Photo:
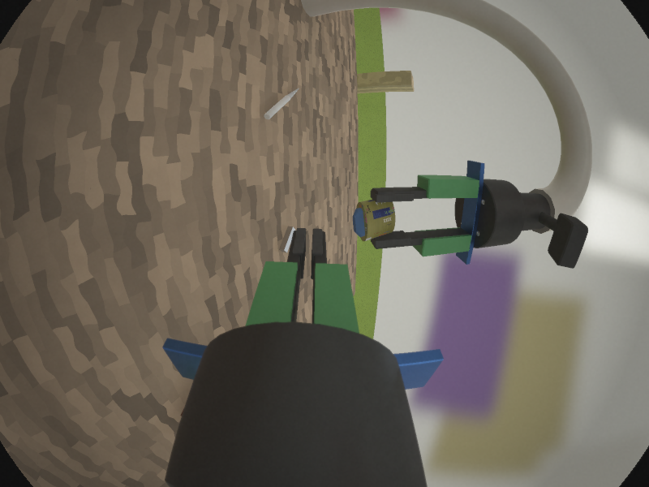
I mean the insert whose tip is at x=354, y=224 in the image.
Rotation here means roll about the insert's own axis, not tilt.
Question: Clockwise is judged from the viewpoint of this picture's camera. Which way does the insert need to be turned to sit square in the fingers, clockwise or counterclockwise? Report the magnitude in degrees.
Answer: Clockwise, 9°
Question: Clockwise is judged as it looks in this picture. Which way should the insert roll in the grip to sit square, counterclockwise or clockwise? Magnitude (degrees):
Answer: Clockwise, 9°
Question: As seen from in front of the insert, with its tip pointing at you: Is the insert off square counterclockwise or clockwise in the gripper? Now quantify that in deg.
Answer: Counterclockwise, 9°
